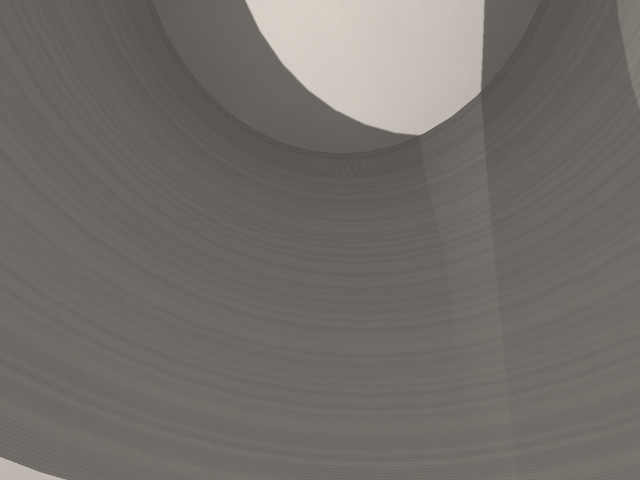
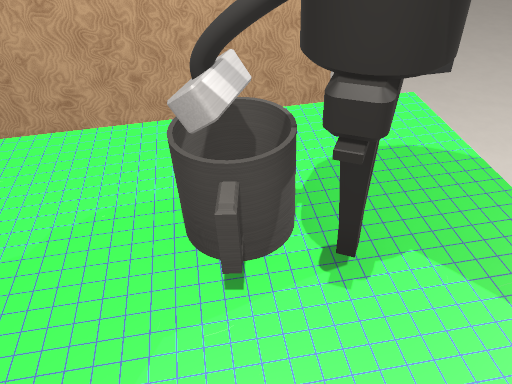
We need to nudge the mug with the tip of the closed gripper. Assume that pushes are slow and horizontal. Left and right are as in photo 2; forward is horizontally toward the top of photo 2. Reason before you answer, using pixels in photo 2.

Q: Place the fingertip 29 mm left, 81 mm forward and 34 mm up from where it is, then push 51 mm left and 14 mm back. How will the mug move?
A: Center of mass: (236, 190)
Path: (297, 143) to (231, 155)
Looking along the push, its line passes 36 mm right of the center of mass.
Pushing on the right turns it counterclockwise.
Answer: It slides, and turns counterclockwise by about 35° (seen from above).
